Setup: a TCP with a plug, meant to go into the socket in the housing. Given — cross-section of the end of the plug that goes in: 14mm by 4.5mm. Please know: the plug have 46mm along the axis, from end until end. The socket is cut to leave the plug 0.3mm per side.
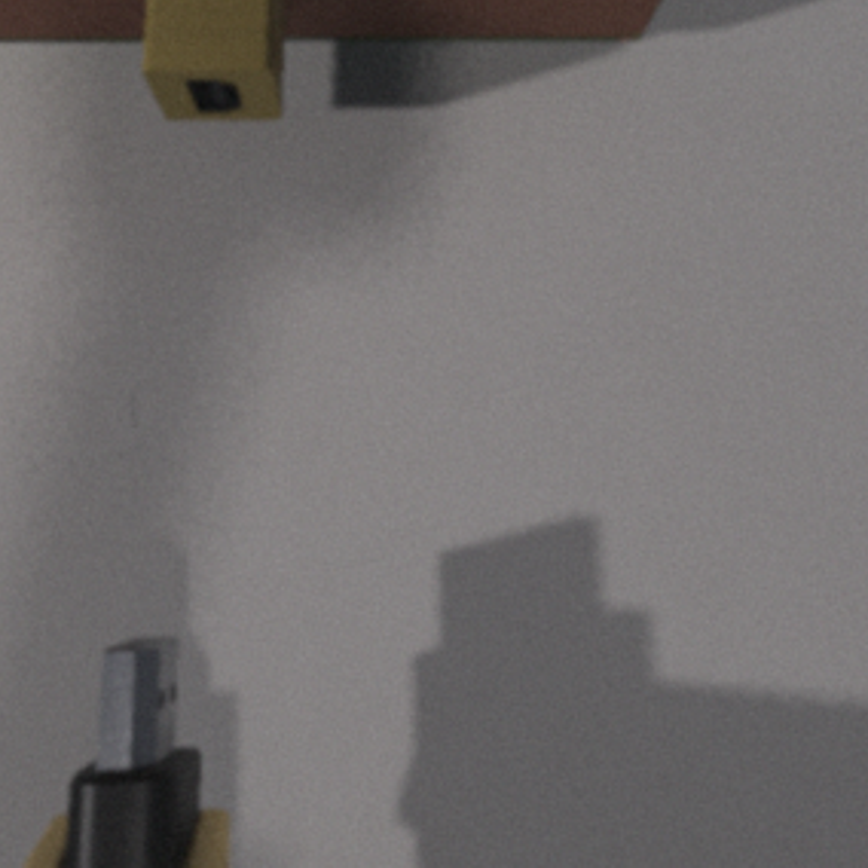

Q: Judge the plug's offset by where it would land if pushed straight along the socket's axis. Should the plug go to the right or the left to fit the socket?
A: It should go to the right.
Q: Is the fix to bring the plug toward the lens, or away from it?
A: Away from the lens, 6.6 mm.
